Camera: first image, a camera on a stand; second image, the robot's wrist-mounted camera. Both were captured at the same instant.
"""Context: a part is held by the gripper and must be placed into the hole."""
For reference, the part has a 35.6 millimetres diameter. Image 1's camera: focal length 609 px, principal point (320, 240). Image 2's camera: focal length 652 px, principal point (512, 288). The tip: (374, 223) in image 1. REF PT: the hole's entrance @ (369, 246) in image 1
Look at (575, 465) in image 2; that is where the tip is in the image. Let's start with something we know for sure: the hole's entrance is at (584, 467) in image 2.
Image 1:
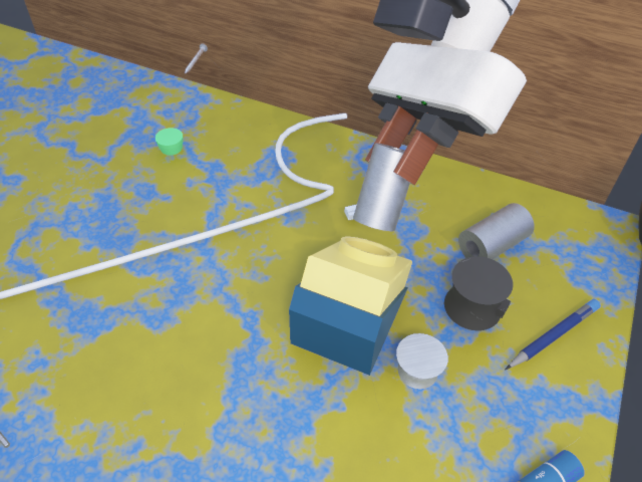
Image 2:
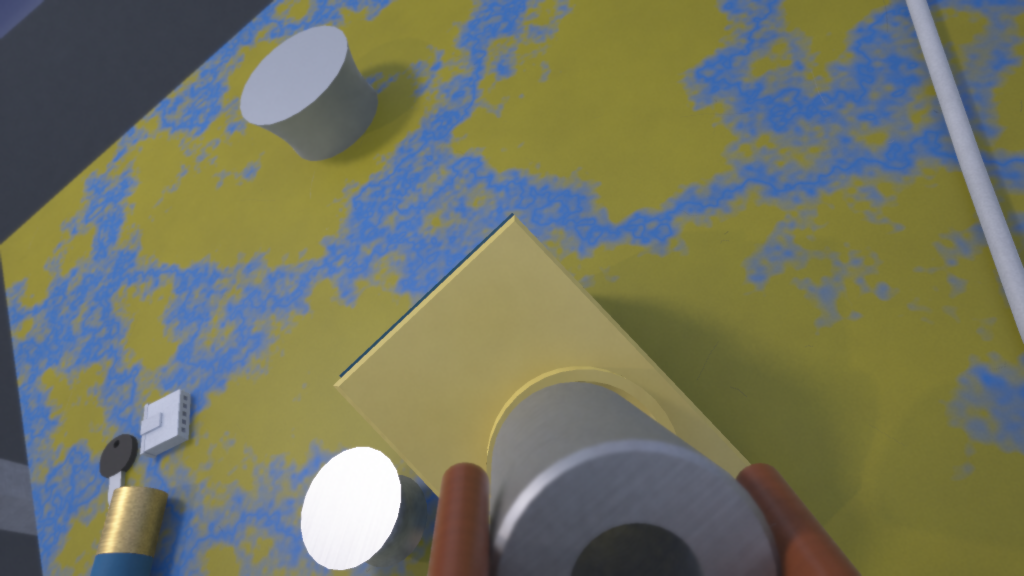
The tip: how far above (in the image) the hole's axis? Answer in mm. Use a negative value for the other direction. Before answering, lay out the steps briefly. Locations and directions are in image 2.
Tip at (575, 465), hole at (584, 467)
Gap along the axis ≈ 20.8 mm
Pushed straight in, it lands at (564, 445)
Its miss has a component of 22.6 px toward the top of the picture
Scale that way ≈ 4.11 px/mm
Offset = 22.6 / 4.11 = 5.5 mm
Answer: 5.5

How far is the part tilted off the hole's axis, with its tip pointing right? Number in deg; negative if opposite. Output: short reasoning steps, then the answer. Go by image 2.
Tip at (575, 465)
50 mm back along its center line: (618, 554)
If it were straight, that would be at (620, 553)
The difference has a component of 2.1 px left
At about 7.29 px/mm, that's 2.1 / 7.29 = 0.3 mm
Its tail end leans asin(0.3 / 50) = 0° that way
Answer: 0
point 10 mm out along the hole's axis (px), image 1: (372, 235)
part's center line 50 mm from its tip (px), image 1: (392, 163)
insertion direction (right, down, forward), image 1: [-0.26, 0.94, 0.23]
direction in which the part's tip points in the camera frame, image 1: [-0.27, 0.94, 0.23]
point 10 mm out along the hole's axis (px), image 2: (590, 478)
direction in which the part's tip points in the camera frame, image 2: [-0.02, 0.03, 1.00]
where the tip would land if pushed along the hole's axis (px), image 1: (366, 247)

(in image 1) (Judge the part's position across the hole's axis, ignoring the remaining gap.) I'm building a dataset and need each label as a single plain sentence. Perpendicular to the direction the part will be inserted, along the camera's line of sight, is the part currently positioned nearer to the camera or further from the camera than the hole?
It is positioned nearer to the camera.
